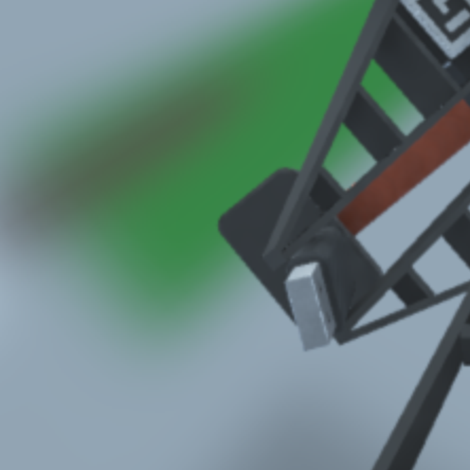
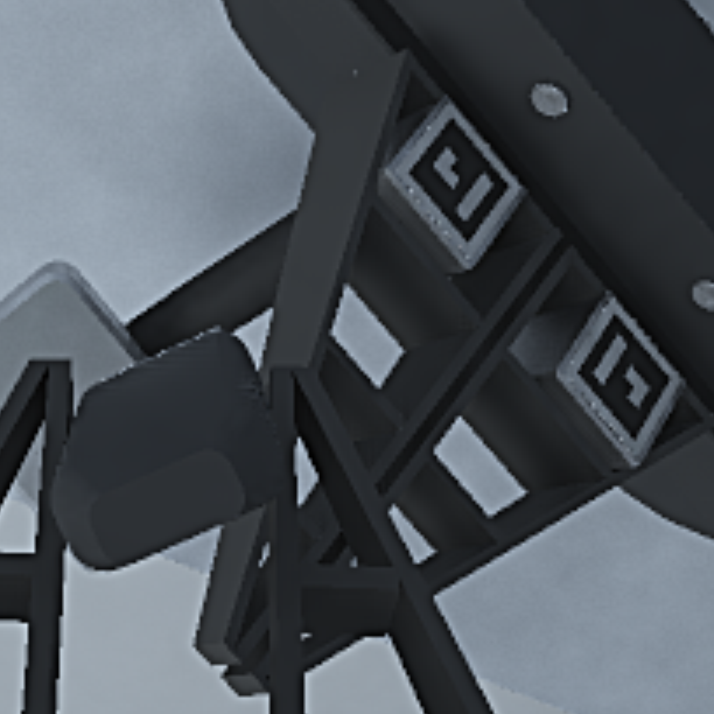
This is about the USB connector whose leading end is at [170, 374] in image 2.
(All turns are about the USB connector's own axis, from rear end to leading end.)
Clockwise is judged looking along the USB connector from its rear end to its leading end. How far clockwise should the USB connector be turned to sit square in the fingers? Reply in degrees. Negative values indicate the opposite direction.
26
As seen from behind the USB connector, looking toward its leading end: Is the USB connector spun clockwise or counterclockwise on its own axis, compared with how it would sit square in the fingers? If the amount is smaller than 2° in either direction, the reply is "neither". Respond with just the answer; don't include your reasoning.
counterclockwise
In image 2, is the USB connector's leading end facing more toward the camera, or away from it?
away
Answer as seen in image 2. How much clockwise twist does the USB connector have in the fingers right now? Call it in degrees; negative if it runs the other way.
-26
